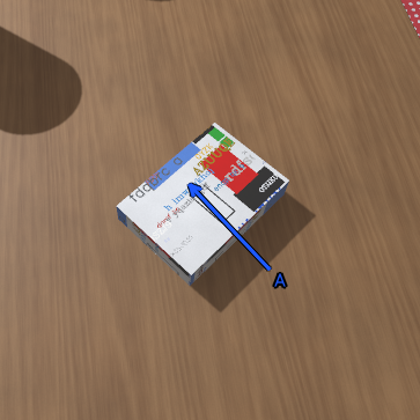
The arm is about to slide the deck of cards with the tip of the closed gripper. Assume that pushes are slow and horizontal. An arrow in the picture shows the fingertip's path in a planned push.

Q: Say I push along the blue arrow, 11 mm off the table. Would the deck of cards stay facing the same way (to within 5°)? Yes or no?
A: Yes
